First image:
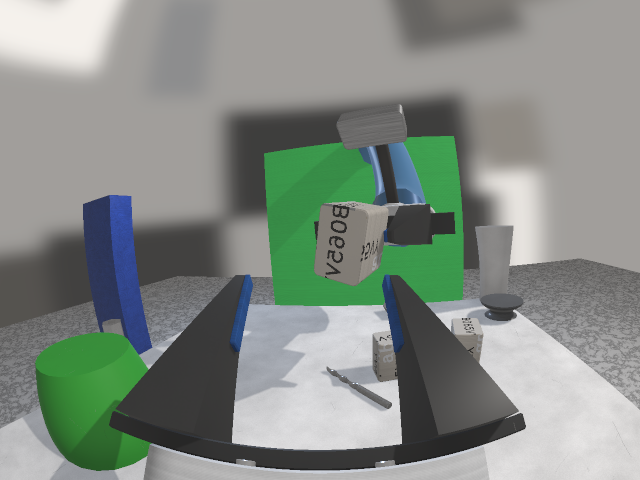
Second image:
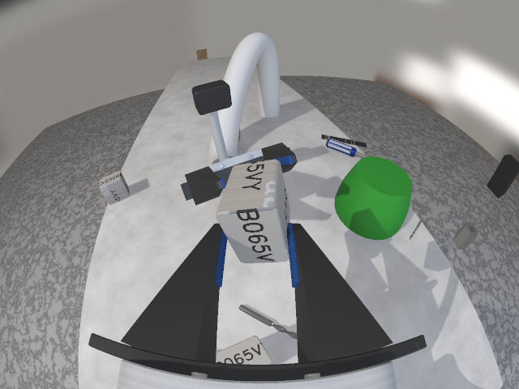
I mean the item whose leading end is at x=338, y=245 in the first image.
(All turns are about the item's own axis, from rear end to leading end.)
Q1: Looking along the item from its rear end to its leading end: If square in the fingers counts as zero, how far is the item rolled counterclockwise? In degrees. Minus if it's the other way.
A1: 14
